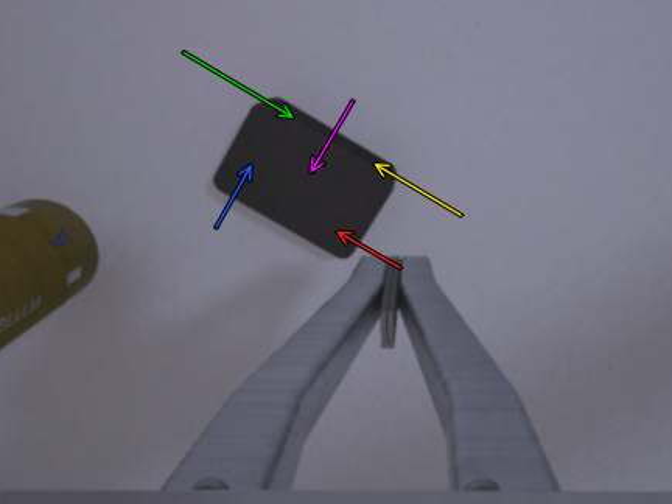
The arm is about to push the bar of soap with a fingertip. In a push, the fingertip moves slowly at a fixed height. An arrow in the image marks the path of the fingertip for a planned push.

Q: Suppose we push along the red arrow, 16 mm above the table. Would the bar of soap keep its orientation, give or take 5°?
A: No.
